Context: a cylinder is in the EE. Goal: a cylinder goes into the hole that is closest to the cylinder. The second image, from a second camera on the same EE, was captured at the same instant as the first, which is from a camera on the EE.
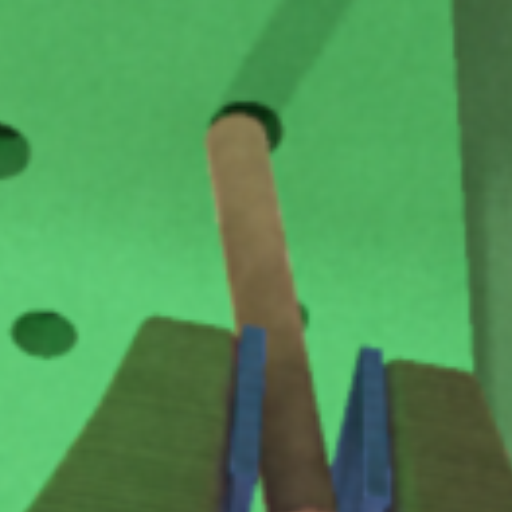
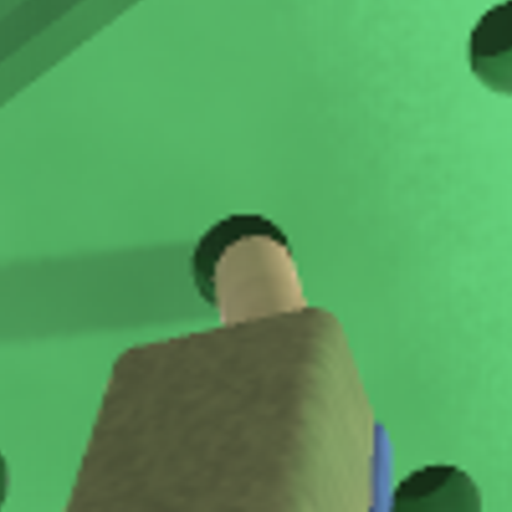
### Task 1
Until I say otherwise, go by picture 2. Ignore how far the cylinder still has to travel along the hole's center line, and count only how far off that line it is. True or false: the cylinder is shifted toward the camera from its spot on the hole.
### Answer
False
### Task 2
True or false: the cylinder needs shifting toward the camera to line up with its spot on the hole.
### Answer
True
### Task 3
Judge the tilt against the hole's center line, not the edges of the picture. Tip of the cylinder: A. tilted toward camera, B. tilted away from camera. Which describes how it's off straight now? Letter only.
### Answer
B
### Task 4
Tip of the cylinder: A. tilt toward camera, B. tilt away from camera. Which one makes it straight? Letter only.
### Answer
A
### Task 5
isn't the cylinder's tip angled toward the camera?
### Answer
no
